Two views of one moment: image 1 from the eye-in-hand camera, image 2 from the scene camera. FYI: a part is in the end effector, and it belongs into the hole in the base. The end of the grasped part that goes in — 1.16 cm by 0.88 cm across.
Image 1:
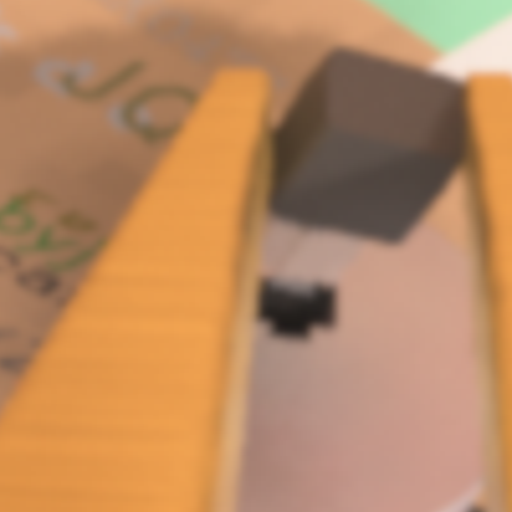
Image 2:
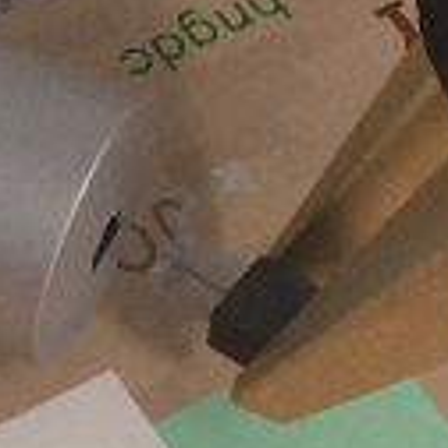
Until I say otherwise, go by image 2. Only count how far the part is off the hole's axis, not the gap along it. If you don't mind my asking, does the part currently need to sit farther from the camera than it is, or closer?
closer
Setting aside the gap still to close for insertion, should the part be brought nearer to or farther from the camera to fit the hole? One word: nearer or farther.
nearer
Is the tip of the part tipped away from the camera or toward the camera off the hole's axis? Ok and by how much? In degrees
away, 6 degrees
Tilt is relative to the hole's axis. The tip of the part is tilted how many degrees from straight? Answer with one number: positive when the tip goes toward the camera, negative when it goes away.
-6°
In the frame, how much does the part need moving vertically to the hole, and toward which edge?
1.6 mm, toward the bottom edge
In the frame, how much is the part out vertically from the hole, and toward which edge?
1.6 mm, toward the top edge
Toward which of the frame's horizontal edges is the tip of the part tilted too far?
Toward the top edge
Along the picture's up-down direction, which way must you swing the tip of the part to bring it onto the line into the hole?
Downward
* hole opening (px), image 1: x=292, y=302
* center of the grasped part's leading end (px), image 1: x=291, y=252
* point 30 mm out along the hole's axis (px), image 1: x=330, y=174
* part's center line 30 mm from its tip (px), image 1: x=385, y=121
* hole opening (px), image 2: x=105, y=241
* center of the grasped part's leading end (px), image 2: x=167, y=257
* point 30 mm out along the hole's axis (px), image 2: x=252, y=300
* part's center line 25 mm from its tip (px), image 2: x=278, y=326
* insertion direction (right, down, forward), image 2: [-0.89, -0.37, 0.26]
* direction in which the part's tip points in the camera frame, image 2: [-0.78, -0.51, 0.36]
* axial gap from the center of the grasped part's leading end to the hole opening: 12.0 mm
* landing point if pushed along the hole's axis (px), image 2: x=110, y=234
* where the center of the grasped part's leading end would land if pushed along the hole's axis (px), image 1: x=277, y=299
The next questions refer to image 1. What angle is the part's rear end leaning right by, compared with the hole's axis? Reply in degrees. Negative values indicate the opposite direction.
11
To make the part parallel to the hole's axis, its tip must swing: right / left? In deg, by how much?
right, 11 degrees
